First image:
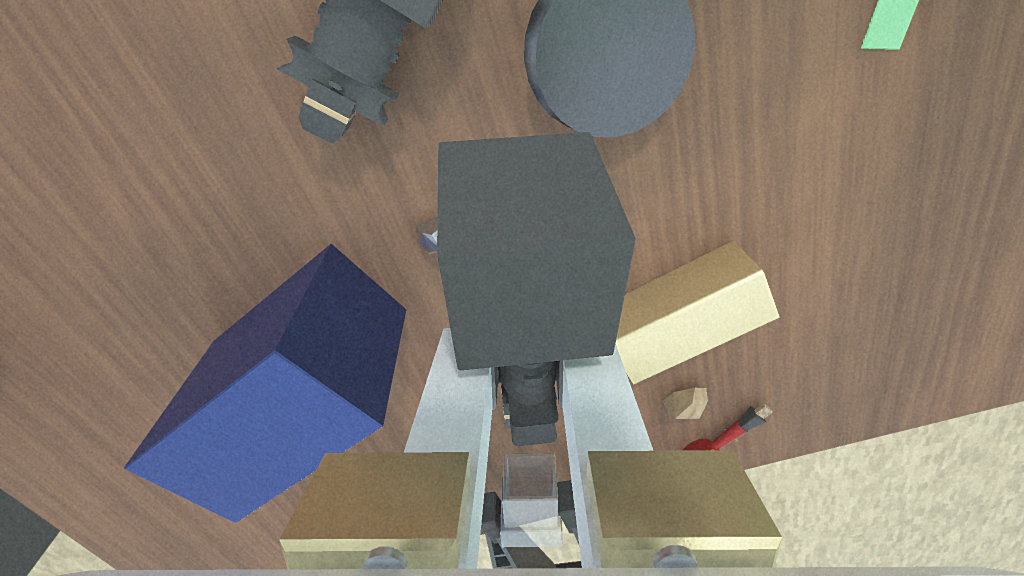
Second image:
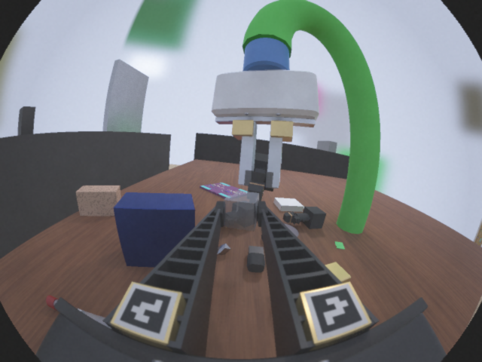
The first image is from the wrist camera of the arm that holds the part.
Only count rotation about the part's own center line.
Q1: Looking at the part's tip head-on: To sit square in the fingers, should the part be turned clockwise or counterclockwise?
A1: counterclockwise
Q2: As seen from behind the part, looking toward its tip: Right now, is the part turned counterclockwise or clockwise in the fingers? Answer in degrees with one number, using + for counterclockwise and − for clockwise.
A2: 6
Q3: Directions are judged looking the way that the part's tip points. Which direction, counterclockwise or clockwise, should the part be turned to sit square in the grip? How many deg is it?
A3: 6 degrees clockwise
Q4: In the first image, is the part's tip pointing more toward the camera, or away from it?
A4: away
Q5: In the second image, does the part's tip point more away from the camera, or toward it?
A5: toward
